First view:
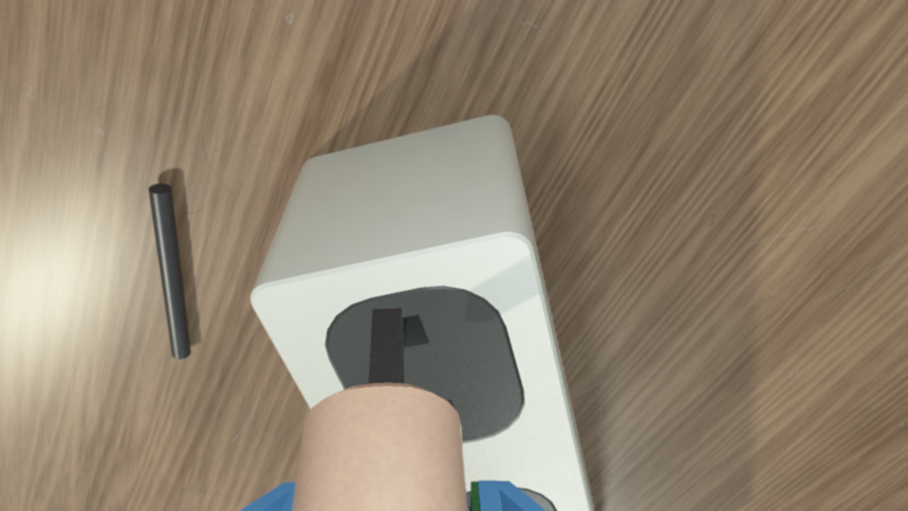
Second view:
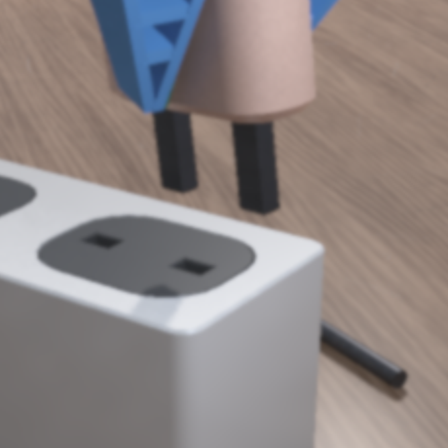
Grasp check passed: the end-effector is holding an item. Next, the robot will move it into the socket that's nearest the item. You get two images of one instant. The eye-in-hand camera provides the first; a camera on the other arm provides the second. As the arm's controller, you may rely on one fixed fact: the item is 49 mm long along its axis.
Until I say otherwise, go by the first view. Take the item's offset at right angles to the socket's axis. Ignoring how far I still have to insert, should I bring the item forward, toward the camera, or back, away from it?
I should bring it back.
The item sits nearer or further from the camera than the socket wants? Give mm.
Nearer, 15.5 mm.
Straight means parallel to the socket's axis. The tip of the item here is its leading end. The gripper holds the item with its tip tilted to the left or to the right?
The tip is tilted to the left.
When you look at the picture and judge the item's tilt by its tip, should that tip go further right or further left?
The tip should go further right.
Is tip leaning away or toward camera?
toward
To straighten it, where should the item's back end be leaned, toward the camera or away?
It should be leaned toward the camera.
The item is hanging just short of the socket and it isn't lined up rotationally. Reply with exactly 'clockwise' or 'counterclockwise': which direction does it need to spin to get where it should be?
counterclockwise
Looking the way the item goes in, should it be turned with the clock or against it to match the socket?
Against it
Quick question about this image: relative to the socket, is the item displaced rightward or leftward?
It's displaced leftward.
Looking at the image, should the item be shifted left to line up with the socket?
No
